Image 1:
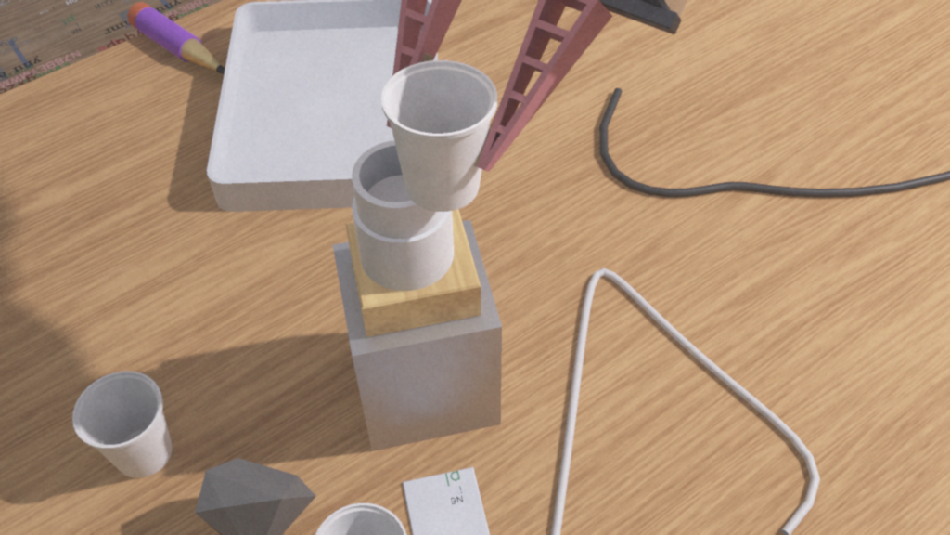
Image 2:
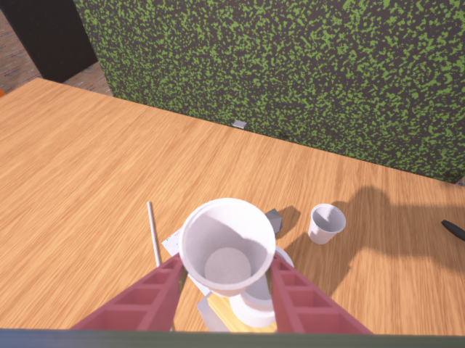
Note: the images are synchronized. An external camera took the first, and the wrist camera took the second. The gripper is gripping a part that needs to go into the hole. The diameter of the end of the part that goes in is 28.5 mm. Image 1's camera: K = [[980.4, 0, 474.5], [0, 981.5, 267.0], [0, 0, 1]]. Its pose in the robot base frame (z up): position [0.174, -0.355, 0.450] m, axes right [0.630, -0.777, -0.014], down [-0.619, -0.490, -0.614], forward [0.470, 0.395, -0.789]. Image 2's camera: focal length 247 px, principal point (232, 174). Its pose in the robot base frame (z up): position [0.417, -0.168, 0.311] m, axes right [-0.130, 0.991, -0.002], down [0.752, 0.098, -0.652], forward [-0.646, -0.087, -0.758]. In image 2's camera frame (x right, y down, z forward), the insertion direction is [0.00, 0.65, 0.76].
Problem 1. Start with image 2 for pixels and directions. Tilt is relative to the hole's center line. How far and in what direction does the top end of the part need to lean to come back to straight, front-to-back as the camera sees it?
3° away from the camera
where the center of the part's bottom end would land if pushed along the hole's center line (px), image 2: (227, 272)
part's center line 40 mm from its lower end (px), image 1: (439, 106)
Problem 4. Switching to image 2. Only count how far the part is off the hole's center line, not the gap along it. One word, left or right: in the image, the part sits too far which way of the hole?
left
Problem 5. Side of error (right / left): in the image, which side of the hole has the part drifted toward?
Left
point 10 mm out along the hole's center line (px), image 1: (396, 155)
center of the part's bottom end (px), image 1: (442, 185)
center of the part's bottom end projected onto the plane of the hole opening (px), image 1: (442, 191)
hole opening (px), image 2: (263, 271)
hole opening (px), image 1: (398, 173)
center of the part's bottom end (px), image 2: (227, 270)
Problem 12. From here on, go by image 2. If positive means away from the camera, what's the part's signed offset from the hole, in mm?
-3.8 mm
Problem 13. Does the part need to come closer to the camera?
No.
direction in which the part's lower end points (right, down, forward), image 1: [0.00, 0.65, 0.76]
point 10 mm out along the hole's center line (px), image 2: (264, 264)
